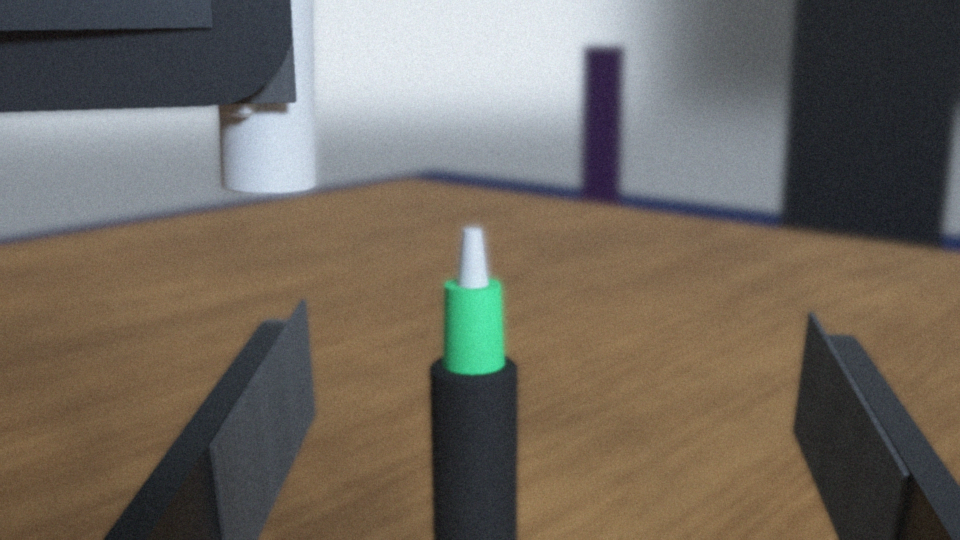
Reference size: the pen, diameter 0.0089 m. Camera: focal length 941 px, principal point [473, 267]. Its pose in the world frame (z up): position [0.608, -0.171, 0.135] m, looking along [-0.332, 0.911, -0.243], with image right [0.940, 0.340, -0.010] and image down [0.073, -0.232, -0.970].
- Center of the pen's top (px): [471, 229]
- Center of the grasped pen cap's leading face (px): [269, 187]
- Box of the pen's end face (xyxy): [462, 227, 481, 231]
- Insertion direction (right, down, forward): [0.01, 0.97, 0.24]
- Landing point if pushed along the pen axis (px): [273, 254]
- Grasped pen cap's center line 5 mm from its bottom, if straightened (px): [266, 146]
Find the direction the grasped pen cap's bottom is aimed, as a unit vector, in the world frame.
[-0.04, -0.02, -1.00]
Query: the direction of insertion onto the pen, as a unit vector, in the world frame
[0.00, 0.00, -1.00]
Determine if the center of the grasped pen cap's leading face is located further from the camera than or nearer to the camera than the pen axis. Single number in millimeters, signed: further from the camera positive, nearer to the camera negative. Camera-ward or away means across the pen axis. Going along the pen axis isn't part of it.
-12
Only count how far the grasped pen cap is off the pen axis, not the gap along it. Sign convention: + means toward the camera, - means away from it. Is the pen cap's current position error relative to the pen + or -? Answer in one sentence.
The error is +.
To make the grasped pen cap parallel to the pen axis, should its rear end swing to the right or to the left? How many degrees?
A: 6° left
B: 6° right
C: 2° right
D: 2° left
D
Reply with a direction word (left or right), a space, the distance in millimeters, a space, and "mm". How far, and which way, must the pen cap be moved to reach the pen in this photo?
right 26 mm
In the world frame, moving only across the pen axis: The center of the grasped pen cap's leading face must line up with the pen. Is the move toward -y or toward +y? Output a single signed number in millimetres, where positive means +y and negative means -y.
+22
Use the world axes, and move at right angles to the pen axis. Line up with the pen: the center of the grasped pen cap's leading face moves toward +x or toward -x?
+x
